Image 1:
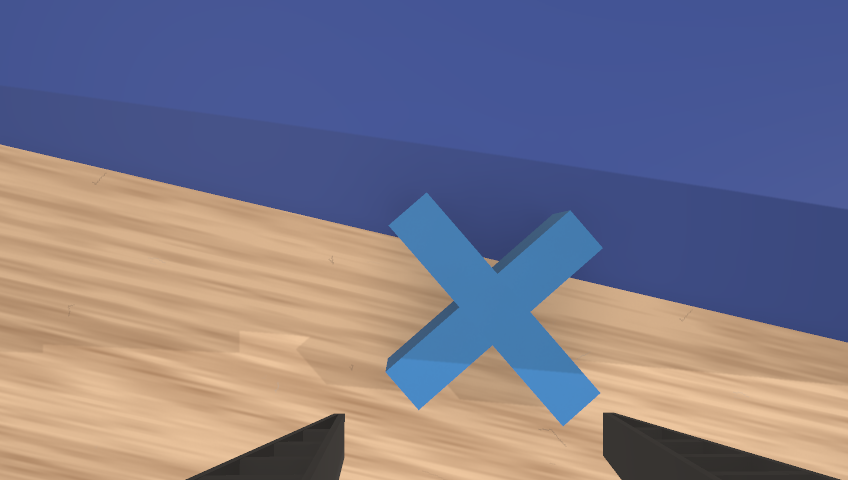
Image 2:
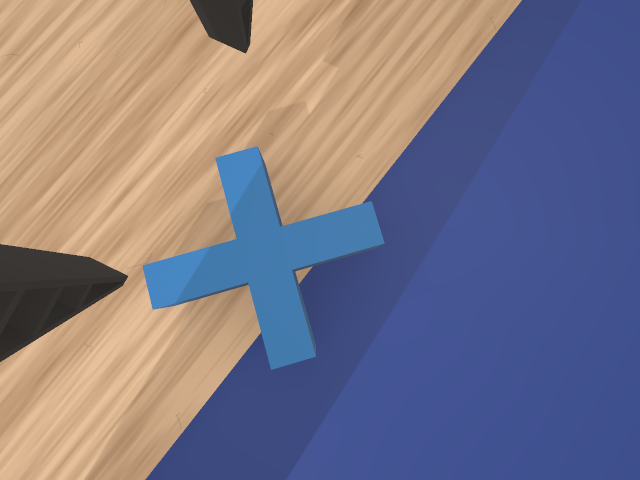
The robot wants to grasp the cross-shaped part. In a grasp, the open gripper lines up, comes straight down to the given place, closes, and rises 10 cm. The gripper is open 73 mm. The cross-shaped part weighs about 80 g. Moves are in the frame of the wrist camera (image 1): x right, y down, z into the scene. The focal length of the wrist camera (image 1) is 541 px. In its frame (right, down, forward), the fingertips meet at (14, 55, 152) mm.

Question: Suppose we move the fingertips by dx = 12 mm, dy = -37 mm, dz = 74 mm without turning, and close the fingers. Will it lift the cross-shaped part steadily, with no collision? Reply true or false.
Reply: true

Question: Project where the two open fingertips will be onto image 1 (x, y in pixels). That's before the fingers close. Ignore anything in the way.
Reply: (400, 281) and (573, 281)

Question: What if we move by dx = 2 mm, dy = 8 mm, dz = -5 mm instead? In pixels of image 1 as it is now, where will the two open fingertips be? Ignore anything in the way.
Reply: (348, 470) and (614, 468)

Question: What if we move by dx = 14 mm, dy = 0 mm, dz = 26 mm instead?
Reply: (400, 406) and (620, 406)
